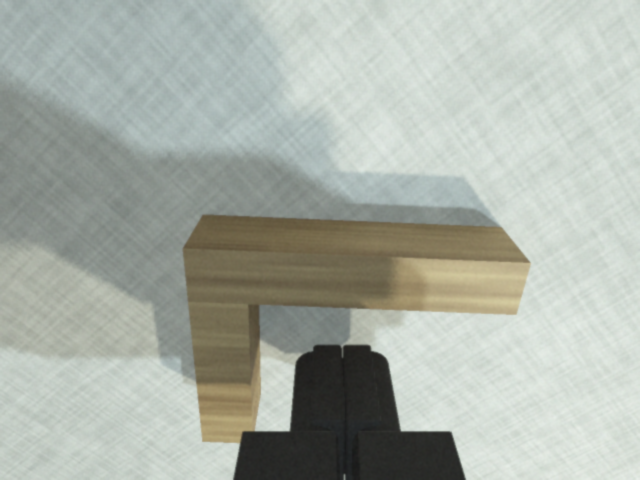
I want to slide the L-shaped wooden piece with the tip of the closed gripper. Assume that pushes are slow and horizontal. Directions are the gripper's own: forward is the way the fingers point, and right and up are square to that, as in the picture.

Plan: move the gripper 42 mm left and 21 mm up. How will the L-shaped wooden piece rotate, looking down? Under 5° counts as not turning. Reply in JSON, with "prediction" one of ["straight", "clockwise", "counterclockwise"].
{"prediction": "clockwise"}
